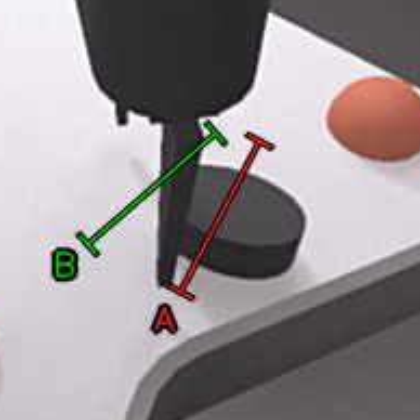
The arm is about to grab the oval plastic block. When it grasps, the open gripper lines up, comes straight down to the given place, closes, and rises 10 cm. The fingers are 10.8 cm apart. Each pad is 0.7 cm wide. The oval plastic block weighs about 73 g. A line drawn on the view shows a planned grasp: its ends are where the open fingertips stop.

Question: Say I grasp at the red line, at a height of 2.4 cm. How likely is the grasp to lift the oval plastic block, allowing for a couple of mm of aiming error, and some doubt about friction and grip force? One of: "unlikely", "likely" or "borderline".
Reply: likely
